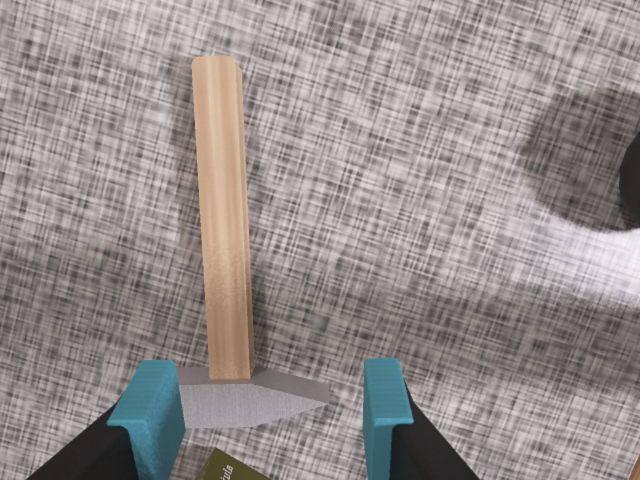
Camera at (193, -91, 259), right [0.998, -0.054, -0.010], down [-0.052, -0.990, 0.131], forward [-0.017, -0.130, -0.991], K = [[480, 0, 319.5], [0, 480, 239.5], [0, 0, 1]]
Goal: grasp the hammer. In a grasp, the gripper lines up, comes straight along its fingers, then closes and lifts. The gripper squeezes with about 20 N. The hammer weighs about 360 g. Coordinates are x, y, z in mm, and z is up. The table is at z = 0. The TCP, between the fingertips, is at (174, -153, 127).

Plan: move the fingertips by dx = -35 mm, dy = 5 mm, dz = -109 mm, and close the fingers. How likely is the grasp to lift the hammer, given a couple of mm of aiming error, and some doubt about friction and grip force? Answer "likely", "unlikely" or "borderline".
borderline

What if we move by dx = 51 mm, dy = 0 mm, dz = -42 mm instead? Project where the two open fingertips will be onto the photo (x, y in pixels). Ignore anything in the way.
(349, 340) and (490, 338)

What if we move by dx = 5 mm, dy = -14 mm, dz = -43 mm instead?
(230, 380) and (368, 379)

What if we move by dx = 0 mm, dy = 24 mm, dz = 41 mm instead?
(108, 378) and (374, 376)

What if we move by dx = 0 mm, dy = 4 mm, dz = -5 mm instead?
(184, 375) and (361, 374)

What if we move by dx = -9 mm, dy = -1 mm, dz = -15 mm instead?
(167, 380) and (331, 378)

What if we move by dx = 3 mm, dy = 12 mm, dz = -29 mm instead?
(211, 325) and (363, 323)

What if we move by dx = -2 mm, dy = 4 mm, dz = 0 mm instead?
(173, 384) and (356, 382)

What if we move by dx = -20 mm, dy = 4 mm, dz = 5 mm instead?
(103, 394) and (292, 393)
